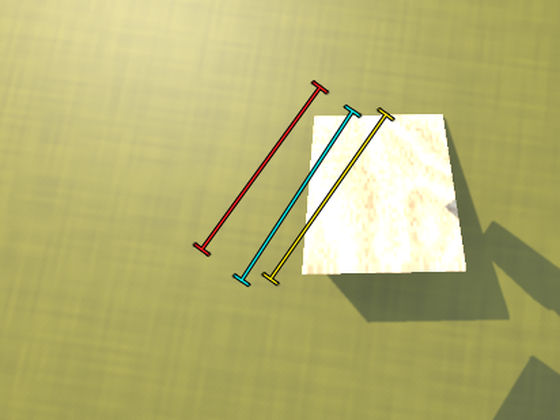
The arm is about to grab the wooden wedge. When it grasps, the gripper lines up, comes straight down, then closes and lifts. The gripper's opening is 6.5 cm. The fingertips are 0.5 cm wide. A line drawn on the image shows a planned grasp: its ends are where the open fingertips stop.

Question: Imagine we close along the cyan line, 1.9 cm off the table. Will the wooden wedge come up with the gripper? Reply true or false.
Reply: false
